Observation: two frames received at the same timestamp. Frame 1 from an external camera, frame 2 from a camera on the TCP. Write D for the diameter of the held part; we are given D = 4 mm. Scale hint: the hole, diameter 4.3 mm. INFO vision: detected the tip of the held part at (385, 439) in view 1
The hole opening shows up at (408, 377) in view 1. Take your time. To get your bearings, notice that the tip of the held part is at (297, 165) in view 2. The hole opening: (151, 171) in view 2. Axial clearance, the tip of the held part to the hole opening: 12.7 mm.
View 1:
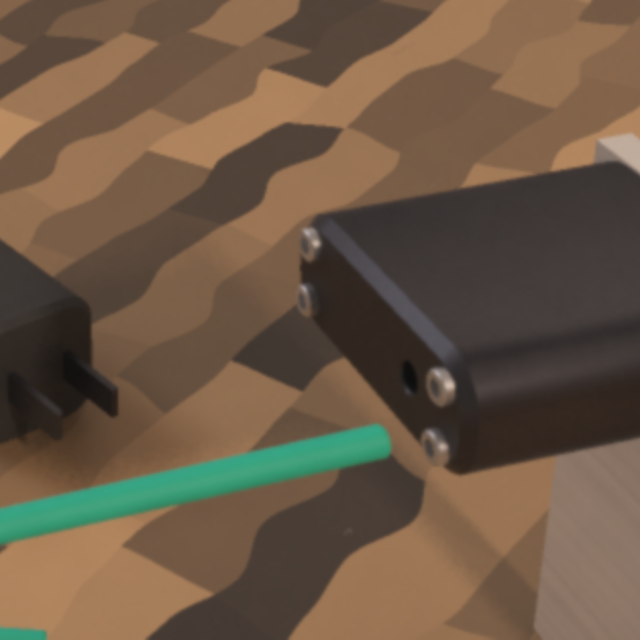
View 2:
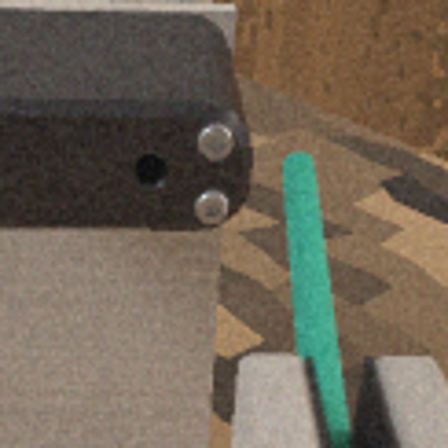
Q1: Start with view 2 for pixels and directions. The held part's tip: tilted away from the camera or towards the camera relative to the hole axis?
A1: Towards

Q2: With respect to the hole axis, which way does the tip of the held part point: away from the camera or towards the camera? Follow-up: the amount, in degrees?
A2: Towards, 4 deg

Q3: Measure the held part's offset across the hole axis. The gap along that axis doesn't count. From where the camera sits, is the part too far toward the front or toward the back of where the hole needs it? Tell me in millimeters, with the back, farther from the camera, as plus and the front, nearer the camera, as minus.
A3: -2 mm

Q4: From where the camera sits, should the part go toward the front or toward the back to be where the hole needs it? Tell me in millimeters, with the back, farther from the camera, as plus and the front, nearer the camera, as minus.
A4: +2 mm

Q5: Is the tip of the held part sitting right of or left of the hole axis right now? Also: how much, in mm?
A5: Right, 19 mm

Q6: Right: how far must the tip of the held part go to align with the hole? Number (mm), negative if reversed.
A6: -19
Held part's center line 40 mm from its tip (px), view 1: (49, 515)
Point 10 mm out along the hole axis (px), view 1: (334, 391)
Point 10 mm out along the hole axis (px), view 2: (151, 201)
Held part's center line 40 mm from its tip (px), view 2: (318, 357)
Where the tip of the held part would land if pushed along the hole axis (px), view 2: (286, 129)
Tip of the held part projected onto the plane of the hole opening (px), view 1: (487, 419)

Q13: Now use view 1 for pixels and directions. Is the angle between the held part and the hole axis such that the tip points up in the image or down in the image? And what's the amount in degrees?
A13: Up, 1 deg

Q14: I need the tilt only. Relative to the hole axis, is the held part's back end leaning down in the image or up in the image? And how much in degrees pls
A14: Down, 1 deg
